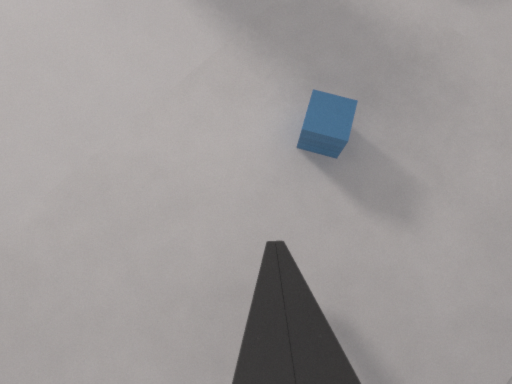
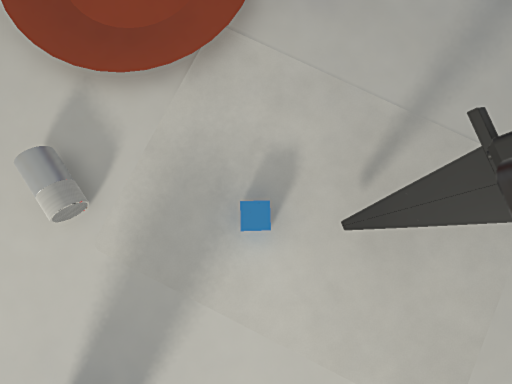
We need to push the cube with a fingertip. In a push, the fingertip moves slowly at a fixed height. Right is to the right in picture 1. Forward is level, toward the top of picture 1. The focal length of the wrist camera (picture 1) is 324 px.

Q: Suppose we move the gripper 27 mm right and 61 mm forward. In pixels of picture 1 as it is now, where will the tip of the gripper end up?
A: (321, 134)

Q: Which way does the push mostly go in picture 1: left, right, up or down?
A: up

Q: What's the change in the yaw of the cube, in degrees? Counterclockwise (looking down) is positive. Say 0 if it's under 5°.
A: 0

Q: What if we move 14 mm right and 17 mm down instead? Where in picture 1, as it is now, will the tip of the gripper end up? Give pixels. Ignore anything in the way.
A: (299, 249)

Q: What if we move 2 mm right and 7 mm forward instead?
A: (278, 231)

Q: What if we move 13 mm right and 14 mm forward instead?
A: (300, 219)
